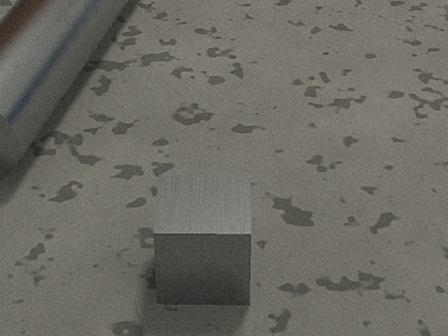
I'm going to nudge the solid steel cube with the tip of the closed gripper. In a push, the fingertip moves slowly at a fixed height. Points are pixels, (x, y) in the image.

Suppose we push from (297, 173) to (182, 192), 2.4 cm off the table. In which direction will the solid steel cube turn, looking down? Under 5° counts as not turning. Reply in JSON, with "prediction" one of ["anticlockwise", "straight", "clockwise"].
{"prediction": "anticlockwise"}
